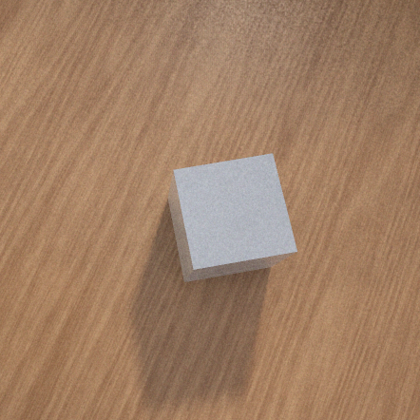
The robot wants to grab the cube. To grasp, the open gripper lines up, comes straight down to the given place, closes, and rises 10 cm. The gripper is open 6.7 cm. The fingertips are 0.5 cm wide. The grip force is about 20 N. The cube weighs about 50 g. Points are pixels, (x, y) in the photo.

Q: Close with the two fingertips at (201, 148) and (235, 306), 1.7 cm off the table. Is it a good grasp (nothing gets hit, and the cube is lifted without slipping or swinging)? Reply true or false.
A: true
